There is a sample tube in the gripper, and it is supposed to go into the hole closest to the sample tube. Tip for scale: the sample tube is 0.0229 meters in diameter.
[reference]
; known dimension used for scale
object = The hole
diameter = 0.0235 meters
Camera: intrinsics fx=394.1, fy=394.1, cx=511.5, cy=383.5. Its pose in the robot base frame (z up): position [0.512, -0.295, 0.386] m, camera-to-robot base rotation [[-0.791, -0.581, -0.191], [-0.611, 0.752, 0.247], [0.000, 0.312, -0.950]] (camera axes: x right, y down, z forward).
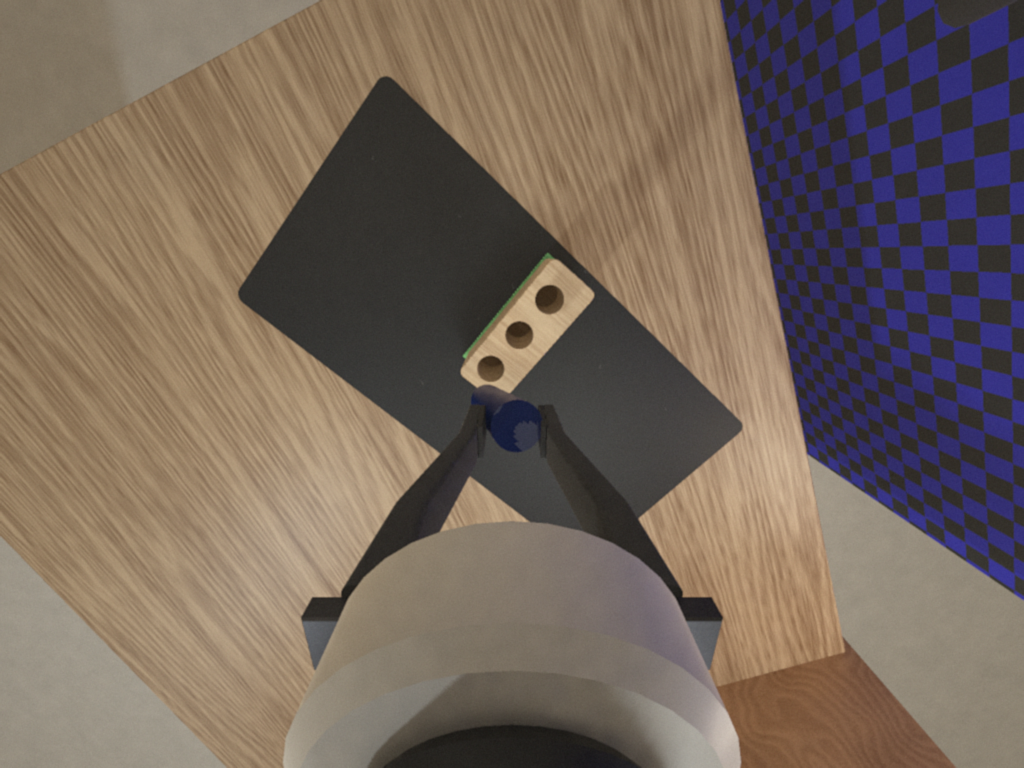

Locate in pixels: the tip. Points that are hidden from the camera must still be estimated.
(486, 400)

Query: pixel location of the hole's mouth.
(490, 368)

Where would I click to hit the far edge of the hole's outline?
(488, 381)

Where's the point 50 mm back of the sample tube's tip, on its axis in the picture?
(496, 408)

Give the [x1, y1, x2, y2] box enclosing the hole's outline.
[476, 355, 504, 382]

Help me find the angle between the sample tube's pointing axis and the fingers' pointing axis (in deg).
20°

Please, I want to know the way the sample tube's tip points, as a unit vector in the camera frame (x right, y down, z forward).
[-0.18, -0.06, 0.98]

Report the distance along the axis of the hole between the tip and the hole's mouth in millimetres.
Unclear from this far: about 35 to 70 mm. A closer look would help.

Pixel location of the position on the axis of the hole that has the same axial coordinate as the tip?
(486, 392)

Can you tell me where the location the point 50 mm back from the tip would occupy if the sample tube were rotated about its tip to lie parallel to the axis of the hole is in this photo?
(481, 430)

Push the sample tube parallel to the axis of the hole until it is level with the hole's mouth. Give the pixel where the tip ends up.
(491, 375)

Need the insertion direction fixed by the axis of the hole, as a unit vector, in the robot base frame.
[0.00, 0.00, -1.00]

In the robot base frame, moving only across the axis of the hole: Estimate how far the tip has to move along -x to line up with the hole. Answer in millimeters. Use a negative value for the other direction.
-3.8

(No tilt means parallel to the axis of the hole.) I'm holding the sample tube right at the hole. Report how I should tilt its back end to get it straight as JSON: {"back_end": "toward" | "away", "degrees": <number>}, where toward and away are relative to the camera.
{"back_end": "away", "degrees": 16}

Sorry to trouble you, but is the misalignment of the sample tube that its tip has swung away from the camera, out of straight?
Yes

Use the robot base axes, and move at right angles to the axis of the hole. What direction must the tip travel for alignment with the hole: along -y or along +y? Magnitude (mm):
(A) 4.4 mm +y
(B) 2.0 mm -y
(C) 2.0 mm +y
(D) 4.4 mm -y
D

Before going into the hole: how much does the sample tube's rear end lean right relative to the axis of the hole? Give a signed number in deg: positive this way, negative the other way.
7

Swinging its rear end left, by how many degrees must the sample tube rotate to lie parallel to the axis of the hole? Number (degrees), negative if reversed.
7

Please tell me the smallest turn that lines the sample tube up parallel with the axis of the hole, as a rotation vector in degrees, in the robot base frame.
[-18, -1, 0]

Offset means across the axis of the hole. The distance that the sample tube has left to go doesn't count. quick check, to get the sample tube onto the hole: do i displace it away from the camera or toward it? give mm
toward the camera, 5.7 mm

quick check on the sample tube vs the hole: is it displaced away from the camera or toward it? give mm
away from the camera, 5.7 mm
